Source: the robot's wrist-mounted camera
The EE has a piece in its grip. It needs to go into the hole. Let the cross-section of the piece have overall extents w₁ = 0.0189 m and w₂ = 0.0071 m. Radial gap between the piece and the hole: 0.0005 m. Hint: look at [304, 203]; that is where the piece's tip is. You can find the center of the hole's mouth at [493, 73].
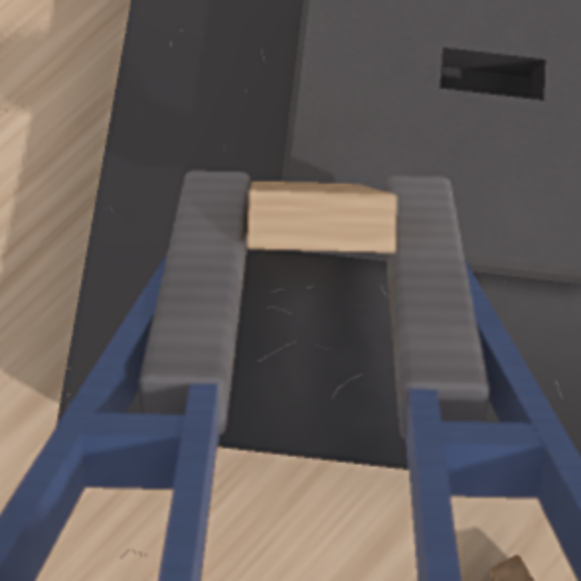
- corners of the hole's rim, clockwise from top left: [442, 47], [546, 59], [544, 100], [439, 88]
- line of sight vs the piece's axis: 3°
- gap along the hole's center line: 4.7 mm
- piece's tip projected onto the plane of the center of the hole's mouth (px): [304, 205]
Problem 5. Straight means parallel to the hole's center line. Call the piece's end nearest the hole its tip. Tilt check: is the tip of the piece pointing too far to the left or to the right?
left
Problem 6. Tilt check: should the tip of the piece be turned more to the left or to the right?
right
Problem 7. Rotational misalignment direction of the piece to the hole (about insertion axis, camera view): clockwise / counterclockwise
counterclockwise
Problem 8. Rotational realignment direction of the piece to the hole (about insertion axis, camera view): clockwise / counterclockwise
clockwise
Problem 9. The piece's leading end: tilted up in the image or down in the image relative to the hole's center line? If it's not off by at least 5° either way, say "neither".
up
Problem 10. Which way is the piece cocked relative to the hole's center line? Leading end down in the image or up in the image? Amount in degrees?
up, 8°
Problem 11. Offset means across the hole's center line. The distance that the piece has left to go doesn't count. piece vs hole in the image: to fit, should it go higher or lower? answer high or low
high
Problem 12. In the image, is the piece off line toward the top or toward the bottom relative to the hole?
Toward the bottom
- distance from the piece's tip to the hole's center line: 43.2 mm
